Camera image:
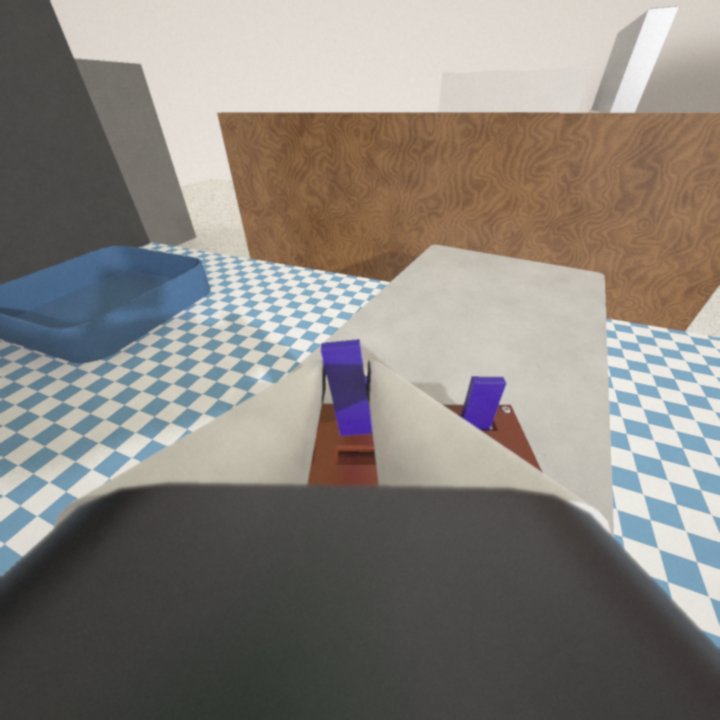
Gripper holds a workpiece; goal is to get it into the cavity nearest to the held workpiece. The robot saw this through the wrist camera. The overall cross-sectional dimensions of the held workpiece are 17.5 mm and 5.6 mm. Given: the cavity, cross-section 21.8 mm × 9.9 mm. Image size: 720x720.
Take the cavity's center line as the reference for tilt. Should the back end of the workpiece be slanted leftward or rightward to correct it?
It should be slanted rightward.
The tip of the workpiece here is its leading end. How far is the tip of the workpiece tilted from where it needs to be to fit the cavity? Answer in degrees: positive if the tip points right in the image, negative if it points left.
+6°
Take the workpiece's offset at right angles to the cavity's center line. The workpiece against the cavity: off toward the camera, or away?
away
